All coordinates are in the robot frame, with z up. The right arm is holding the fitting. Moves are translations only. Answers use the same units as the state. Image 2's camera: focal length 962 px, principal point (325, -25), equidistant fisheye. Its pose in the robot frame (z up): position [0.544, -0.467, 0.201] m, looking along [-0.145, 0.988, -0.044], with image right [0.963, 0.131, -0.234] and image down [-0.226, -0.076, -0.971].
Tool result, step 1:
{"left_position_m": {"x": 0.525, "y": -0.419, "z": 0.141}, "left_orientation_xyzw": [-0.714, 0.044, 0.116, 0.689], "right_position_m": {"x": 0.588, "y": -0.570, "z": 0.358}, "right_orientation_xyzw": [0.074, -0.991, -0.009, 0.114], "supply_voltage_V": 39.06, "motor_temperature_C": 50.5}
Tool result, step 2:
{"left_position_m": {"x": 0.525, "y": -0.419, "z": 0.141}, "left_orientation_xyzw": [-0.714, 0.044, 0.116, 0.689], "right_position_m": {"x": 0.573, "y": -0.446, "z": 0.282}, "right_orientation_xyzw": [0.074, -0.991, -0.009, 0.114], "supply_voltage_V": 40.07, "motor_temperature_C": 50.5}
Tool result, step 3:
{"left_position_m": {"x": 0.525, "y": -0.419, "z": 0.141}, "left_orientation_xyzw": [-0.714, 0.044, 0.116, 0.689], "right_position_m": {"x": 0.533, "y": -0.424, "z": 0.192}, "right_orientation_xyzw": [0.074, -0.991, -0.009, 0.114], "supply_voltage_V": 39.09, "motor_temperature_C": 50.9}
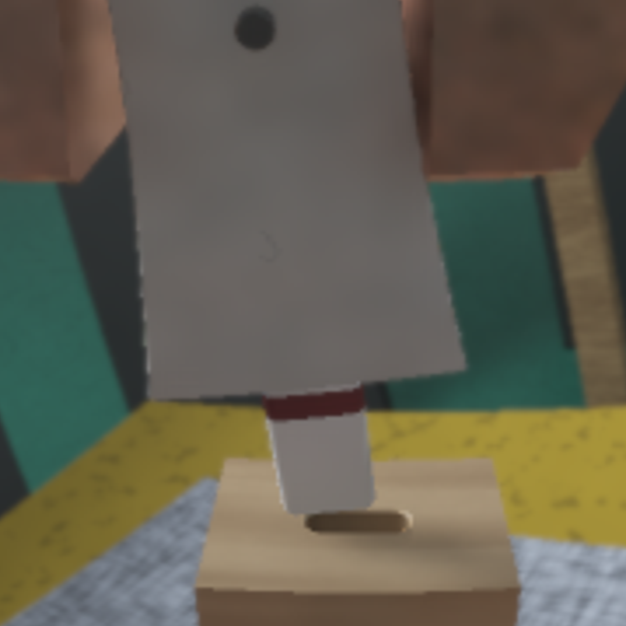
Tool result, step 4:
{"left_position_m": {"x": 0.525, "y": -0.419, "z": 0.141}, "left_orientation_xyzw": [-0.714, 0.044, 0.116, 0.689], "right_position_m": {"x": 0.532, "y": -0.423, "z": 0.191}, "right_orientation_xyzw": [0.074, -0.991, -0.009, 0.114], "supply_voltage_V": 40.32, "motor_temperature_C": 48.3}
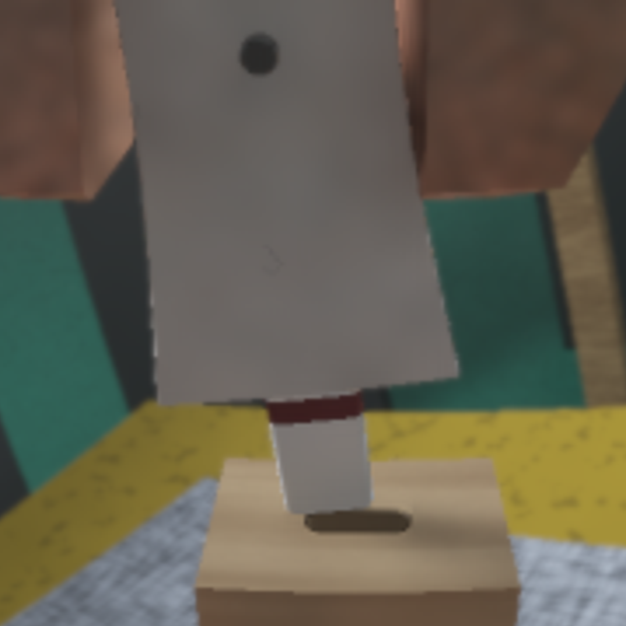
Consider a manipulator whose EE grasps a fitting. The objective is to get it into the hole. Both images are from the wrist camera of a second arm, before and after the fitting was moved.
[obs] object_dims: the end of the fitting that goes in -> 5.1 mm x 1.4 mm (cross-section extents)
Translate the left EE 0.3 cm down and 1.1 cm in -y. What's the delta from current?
{"x": 0.000, "y": -0.011, "z": -0.003}
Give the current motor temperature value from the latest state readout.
48.3 C
